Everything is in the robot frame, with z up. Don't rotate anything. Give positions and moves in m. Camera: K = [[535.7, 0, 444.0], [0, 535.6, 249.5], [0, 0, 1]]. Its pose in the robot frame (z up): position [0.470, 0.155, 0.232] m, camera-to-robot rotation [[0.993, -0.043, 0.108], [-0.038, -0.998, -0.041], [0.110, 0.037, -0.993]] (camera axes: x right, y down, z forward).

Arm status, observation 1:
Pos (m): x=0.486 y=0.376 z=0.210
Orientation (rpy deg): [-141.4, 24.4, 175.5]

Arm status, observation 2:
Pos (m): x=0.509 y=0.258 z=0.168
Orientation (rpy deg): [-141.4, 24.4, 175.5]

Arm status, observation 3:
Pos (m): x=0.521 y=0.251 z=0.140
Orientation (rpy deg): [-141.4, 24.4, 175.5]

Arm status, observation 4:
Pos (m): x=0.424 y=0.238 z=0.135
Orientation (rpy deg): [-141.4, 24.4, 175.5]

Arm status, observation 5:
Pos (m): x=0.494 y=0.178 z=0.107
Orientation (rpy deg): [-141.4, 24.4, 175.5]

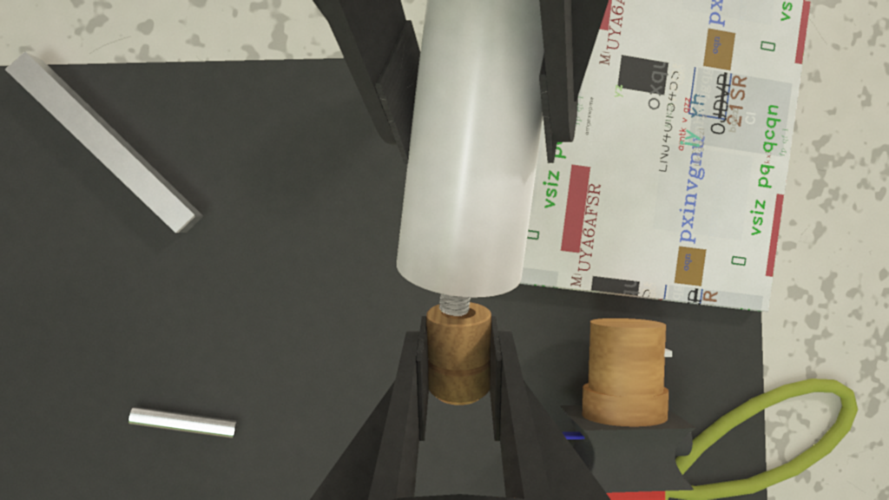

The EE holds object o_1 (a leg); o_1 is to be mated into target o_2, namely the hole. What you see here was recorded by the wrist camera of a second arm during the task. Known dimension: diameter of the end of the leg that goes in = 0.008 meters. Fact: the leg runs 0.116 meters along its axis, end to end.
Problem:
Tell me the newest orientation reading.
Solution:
[-141.4, 24.4, 175.5]

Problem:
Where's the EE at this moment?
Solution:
x=0.494 y=0.178 z=0.107

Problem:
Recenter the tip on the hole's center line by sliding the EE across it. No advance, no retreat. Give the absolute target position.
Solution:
x=0.496 y=0.179 z=0.103

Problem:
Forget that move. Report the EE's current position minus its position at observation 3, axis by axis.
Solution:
x=-0.027 y=-0.073 z=-0.033
